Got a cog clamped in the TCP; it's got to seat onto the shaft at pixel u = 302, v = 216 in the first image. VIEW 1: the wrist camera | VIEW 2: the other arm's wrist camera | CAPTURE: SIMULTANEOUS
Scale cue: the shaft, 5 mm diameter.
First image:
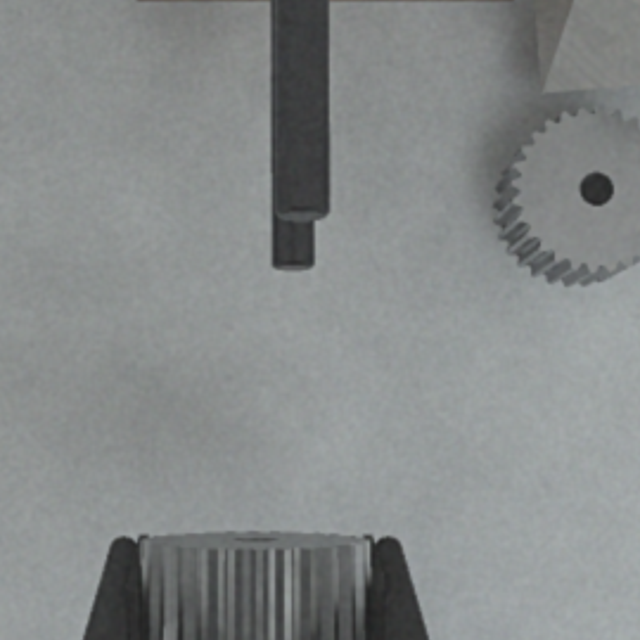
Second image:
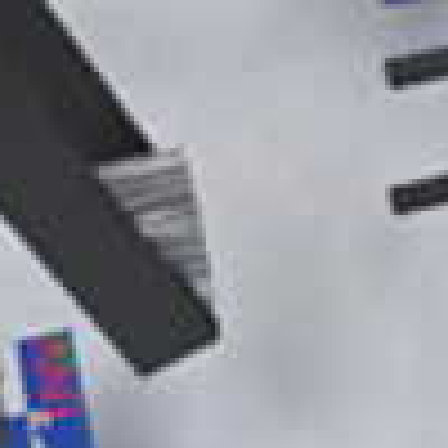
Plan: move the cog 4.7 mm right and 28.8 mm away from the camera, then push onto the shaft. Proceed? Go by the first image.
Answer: No. That move goes the wrong way. Shift the cog 4.7 mm right and 28.8 mm towards the camera. Then guide it straight on.
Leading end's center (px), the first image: (256, 539)
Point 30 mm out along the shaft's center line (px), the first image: (304, 553)
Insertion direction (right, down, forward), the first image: [0.00, -0.99, 0.11]
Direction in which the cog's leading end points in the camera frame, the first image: [0.00, -1.00, 0.09]
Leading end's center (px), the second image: (198, 227)
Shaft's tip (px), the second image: (386, 75)
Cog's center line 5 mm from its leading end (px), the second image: (167, 234)
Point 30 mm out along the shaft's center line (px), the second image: (191, 117)
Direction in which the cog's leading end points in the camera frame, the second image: [0.96, -0.19, 0.21]
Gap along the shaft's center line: 30.7 mm
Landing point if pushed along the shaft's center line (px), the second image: (383, 184)
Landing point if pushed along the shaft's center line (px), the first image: (256, 268)
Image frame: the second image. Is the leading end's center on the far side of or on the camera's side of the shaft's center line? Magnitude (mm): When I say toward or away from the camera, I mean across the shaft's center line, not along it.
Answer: 24.1 mm to the far side
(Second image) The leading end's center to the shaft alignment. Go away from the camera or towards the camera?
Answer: Towards
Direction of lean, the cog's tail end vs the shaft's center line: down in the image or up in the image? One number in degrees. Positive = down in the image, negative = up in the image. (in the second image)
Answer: 1
